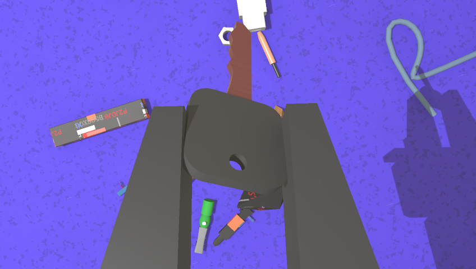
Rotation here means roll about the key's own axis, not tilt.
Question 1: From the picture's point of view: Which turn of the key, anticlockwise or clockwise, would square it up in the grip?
Anticlockwise

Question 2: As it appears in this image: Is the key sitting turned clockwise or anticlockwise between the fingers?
Clockwise
